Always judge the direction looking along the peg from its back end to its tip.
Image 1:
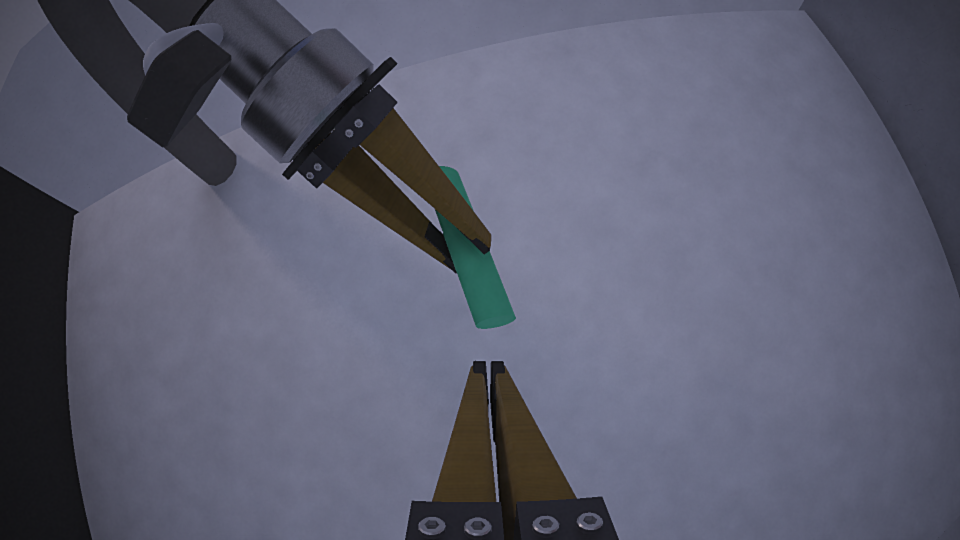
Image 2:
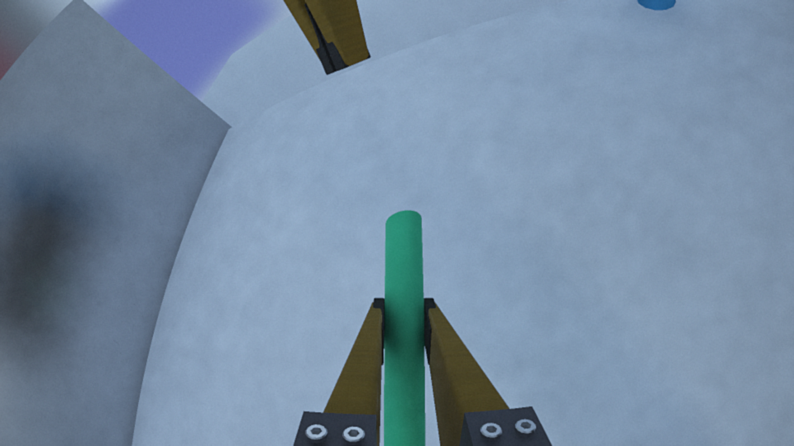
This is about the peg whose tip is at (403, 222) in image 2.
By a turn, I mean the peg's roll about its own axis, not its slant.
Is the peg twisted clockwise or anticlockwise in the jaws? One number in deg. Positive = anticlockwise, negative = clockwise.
-13
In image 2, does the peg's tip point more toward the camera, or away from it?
away
